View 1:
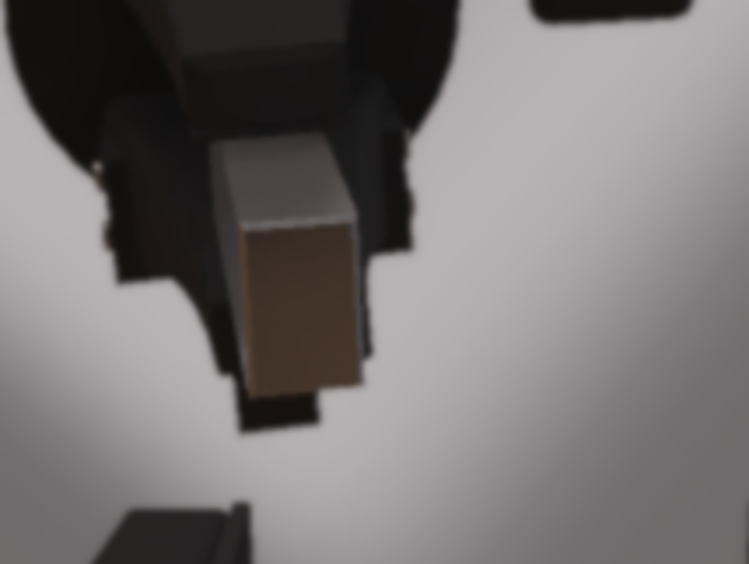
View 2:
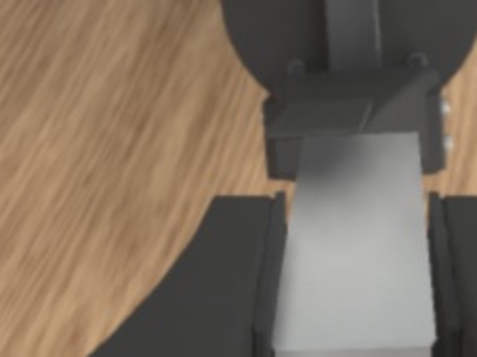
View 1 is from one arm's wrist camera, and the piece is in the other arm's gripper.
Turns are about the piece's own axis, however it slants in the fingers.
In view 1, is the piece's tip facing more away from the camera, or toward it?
Toward
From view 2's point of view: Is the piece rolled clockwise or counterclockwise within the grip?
Counterclockwise
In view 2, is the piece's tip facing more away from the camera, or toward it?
Away
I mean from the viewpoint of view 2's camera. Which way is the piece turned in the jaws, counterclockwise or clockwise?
Counterclockwise
